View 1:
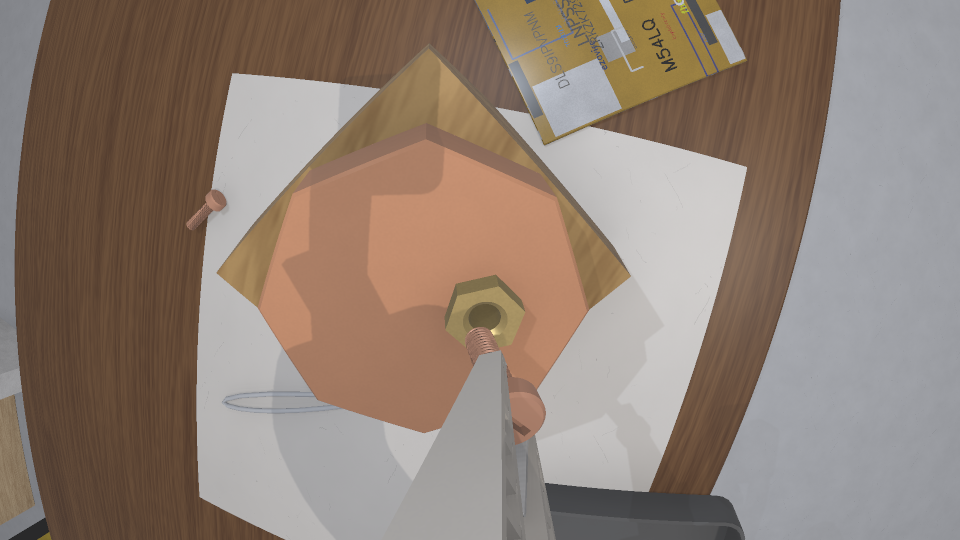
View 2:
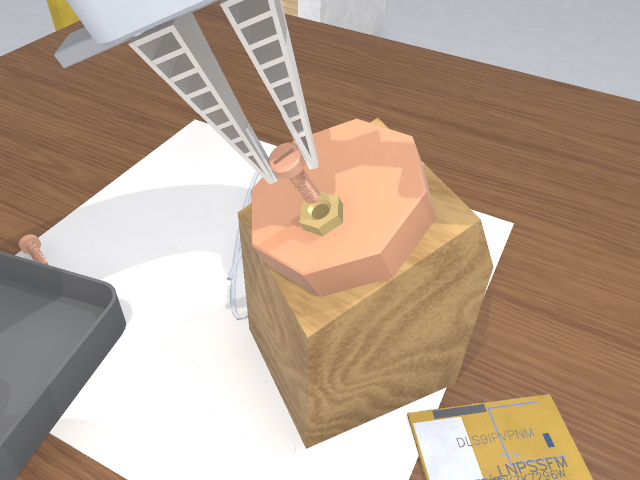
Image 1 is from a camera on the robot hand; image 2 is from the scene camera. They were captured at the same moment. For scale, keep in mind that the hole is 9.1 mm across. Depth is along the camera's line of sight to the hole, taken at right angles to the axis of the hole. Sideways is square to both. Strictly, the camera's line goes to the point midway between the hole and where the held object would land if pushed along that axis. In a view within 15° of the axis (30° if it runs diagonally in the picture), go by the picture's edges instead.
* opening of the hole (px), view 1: (485, 321)
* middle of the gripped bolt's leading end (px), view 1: (478, 339)
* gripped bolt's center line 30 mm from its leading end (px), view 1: (507, 409)
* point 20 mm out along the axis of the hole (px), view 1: (493, 365)
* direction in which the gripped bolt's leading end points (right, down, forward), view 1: [-0.21, -0.40, 0.89]
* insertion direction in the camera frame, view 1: [-0.09, -0.45, 0.89]
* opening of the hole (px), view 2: (319, 209)
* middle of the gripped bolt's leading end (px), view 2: (312, 196)
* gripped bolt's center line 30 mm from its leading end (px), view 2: (288, 162)
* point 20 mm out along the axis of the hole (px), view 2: (302, 184)
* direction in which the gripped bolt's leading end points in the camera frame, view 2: [0.34, 0.44, 0.83]
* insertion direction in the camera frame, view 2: [0.36, 0.55, 0.76]
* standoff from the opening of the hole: 6.9 mm
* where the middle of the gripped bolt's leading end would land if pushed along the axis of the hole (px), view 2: (318, 205)
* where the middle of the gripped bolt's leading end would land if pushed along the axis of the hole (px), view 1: (476, 324)

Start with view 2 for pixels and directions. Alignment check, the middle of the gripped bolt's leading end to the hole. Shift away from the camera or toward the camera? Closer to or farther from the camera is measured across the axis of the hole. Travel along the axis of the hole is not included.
toward

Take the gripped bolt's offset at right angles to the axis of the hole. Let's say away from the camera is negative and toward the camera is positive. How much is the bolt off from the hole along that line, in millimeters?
-2.6 mm

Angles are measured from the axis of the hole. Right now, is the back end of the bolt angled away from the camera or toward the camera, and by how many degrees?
Toward the camera, 7 degrees

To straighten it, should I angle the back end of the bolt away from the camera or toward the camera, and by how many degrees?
Away from the camera, 7 degrees
